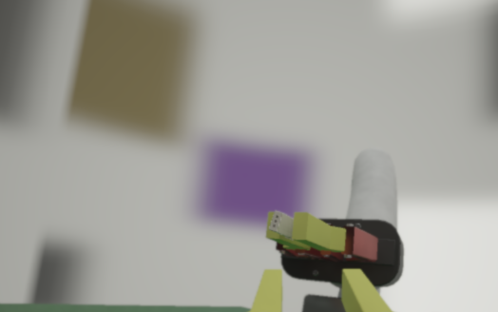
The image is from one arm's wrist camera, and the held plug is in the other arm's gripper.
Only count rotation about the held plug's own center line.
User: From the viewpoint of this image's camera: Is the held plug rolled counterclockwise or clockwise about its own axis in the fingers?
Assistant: Clockwise
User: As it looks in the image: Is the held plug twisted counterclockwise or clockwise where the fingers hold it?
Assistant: Clockwise
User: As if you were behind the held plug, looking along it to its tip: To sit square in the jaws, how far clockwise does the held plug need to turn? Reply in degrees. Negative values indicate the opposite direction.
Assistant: 14
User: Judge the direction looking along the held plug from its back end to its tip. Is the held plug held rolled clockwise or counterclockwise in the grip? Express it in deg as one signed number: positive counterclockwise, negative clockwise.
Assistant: 14
